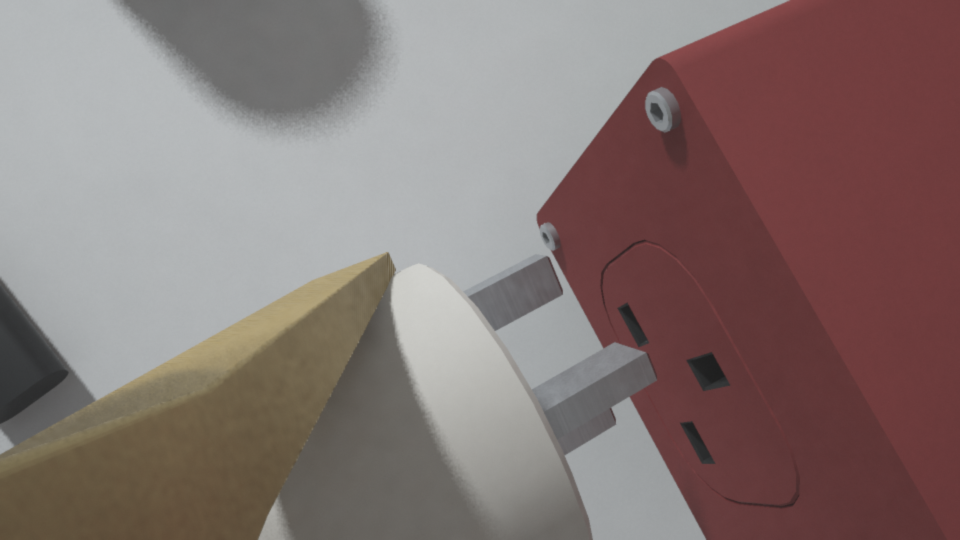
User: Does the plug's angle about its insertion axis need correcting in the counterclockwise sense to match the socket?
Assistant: Yes.
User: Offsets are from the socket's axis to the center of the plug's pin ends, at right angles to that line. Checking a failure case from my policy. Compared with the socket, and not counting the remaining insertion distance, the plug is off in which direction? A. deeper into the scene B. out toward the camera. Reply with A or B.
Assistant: B
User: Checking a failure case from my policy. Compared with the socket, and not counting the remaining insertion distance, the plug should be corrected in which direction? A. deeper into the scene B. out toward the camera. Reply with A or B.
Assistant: A
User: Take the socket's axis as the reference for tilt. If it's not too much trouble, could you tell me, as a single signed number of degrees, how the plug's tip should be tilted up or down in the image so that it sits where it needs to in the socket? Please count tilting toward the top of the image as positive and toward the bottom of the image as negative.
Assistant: -2°
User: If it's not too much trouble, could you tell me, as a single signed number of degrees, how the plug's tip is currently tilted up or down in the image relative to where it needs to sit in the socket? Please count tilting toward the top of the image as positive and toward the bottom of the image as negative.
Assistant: +2°
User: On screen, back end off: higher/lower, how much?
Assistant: Lower, 2°
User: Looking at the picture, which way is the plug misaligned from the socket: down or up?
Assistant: Up
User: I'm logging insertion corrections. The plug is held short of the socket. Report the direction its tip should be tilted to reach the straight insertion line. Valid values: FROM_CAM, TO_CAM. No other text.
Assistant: TO_CAM
